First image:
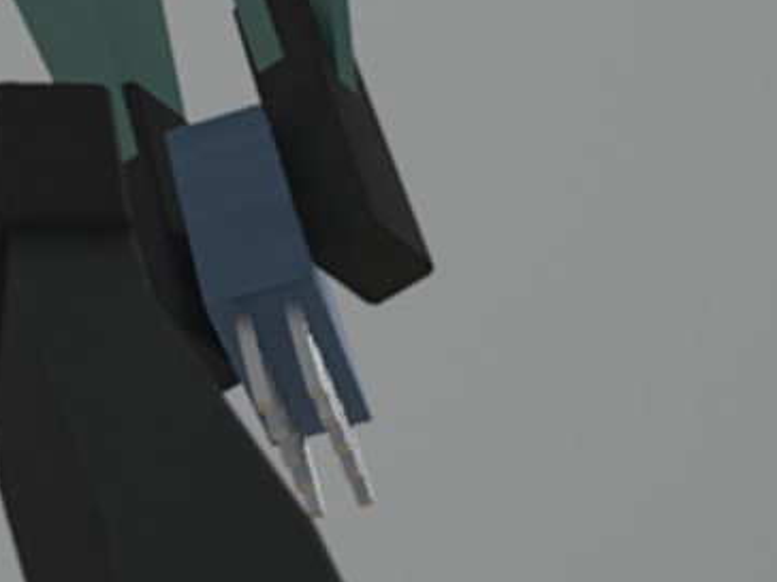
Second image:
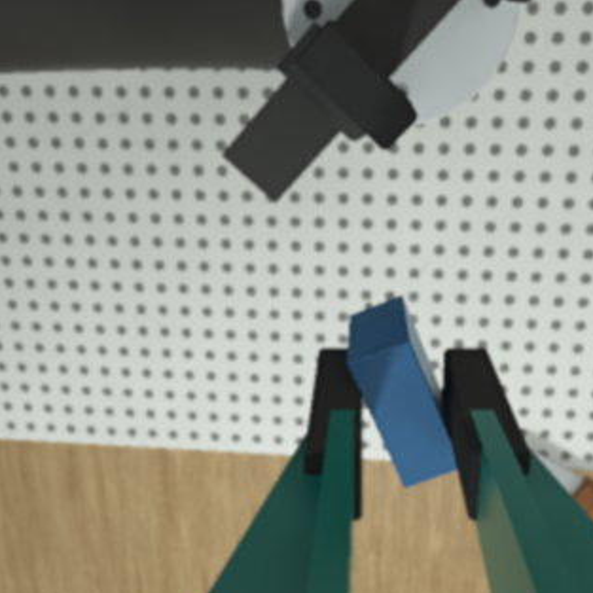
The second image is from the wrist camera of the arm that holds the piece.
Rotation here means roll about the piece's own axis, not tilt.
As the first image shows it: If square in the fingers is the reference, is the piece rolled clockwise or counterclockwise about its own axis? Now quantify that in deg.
Clockwise, 22.4°
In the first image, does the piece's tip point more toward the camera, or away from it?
Toward
